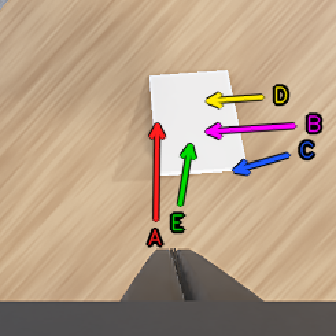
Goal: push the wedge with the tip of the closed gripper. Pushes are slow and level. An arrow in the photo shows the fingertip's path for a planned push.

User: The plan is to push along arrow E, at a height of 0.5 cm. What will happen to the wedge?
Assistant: It slides along with almost no turn.
